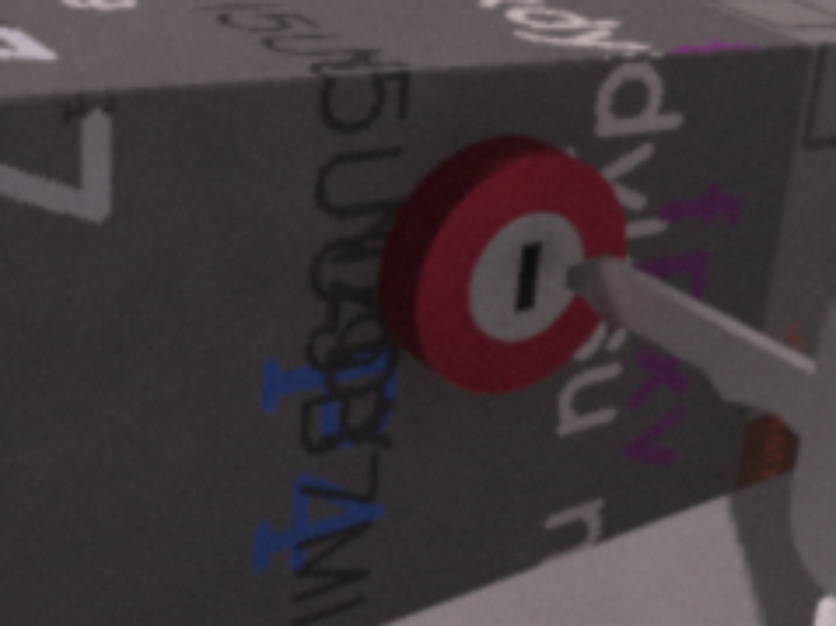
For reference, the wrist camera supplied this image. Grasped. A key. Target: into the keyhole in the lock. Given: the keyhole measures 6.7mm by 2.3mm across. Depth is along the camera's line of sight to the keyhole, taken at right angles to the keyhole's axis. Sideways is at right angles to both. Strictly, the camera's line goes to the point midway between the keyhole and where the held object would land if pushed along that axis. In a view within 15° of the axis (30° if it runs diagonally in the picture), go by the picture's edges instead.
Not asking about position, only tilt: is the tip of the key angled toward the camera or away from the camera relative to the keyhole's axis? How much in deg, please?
toward, 1°
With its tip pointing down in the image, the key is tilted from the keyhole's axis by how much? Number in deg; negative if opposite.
+1
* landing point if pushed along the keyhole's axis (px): (560, 268)
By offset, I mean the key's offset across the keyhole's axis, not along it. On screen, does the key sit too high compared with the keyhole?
Yes
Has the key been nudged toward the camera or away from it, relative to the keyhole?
Away from it
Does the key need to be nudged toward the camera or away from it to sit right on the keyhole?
Toward it
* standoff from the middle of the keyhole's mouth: 2 mm
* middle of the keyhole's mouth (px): (527, 277)
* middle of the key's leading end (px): (573, 276)
